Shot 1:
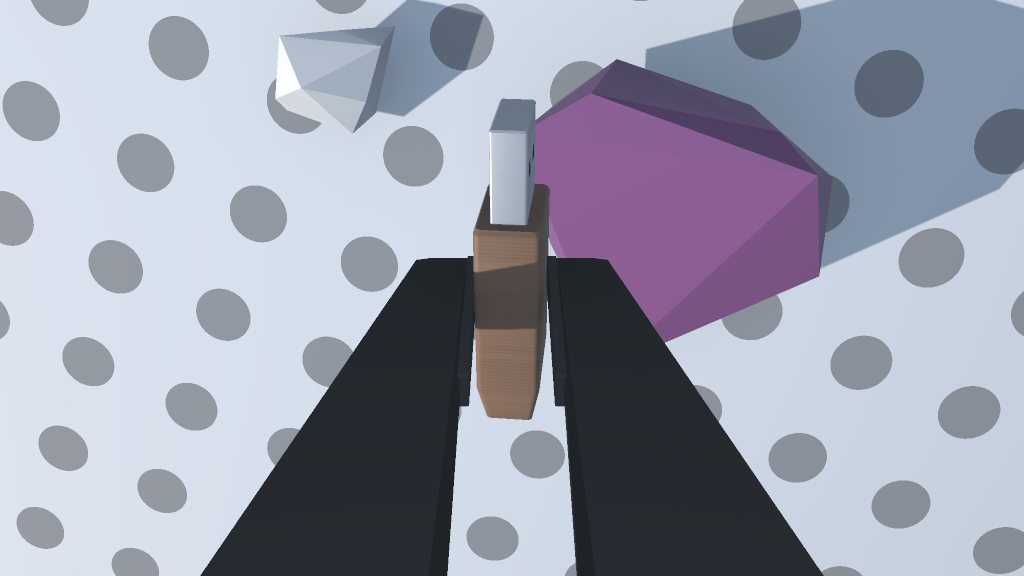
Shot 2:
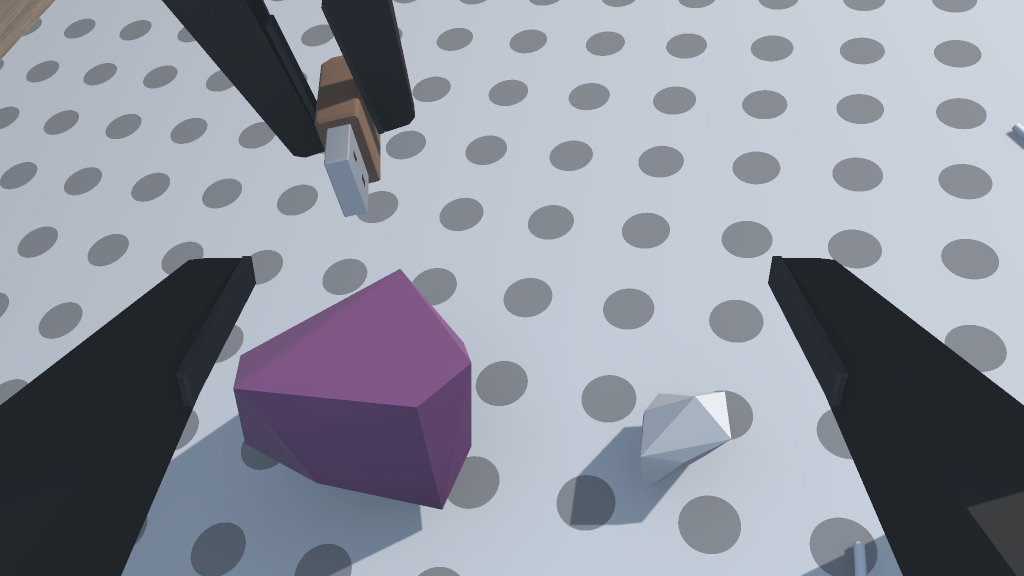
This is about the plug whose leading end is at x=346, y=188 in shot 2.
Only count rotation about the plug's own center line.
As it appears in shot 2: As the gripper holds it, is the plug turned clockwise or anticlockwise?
Clockwise

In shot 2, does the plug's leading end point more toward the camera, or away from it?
Toward
